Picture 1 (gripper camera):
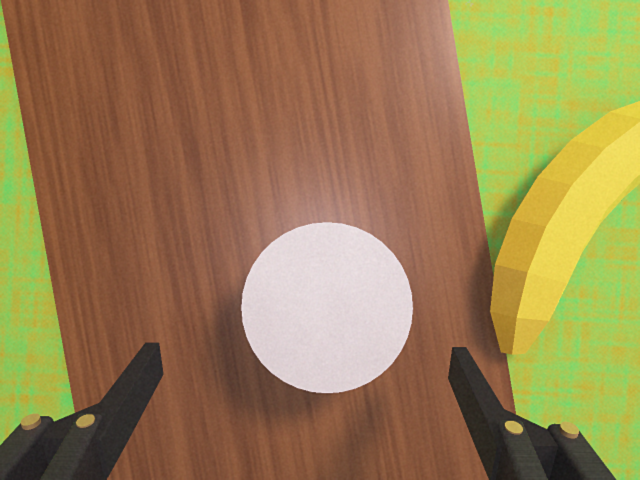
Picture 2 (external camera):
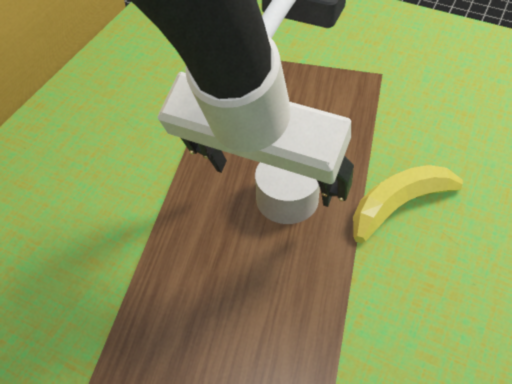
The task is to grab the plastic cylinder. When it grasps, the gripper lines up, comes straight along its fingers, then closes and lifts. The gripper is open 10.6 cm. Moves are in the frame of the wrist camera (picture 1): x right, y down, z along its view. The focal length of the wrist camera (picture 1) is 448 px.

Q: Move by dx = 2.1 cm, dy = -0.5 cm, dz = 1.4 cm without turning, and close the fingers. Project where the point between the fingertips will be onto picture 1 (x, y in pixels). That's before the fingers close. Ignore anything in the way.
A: (360, 339)

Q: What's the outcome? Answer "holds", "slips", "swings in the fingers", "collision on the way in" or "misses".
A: holds
